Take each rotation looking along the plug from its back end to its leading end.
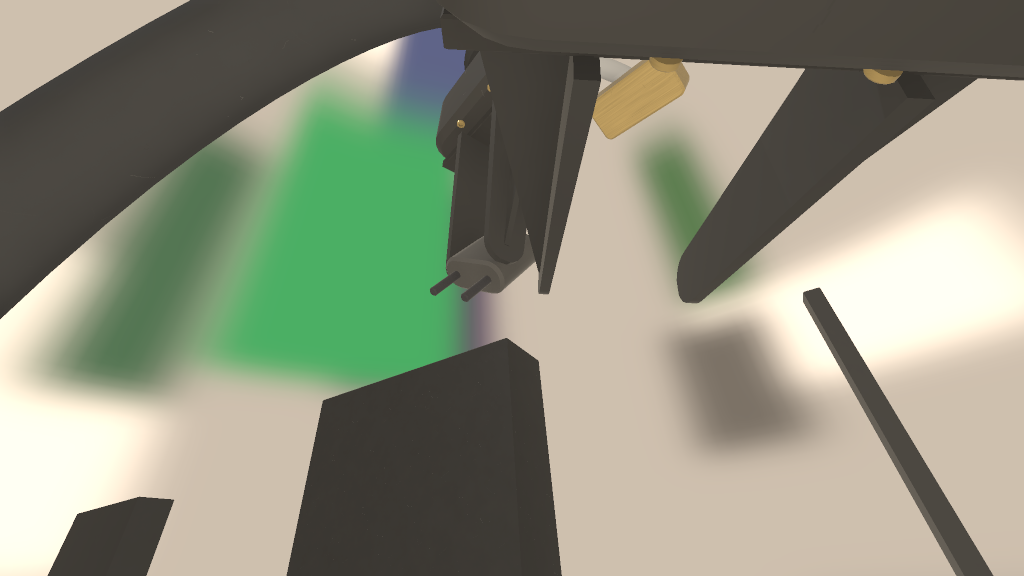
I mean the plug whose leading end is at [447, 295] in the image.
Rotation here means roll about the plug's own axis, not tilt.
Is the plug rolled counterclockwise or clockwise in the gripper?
Counterclockwise
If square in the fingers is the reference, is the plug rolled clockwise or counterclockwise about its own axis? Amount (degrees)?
Counterclockwise, 31 degrees
